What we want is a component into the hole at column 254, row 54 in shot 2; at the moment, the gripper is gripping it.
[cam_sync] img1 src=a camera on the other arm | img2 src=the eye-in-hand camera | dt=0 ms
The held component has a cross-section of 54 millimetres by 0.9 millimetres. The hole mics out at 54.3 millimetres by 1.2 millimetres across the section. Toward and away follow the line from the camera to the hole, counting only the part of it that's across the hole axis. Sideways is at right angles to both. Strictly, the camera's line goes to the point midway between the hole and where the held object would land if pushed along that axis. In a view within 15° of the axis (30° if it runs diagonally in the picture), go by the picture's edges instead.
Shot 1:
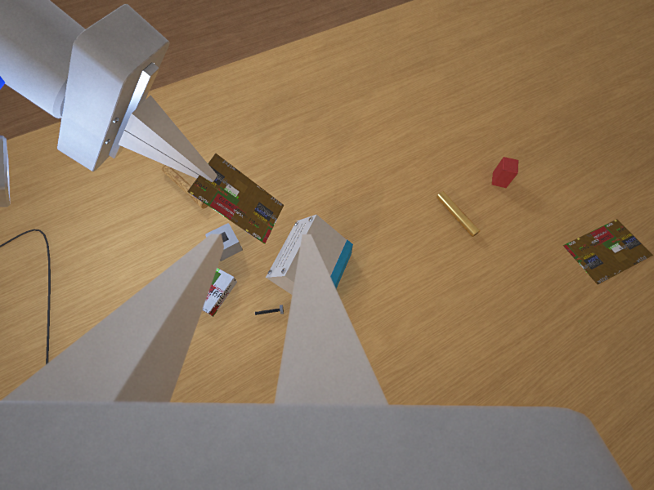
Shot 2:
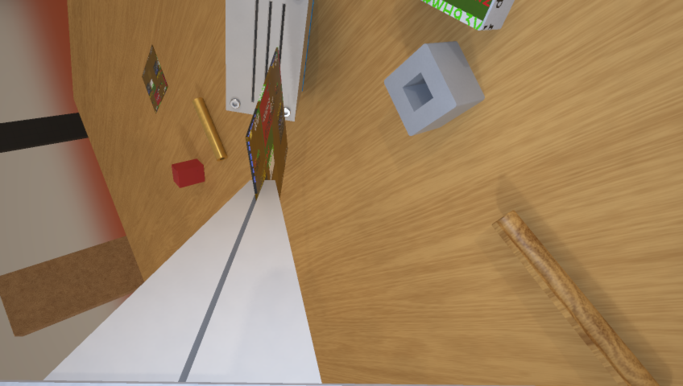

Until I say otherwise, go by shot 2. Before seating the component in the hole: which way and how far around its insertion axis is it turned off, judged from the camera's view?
counterclockwise 10°
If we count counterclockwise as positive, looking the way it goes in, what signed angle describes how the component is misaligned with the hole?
10°
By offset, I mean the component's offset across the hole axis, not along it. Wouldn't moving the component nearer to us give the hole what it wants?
Yes
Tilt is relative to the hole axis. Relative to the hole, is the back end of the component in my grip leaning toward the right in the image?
Yes
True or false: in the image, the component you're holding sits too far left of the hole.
False
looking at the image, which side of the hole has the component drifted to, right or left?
right
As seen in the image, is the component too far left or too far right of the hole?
Too far right
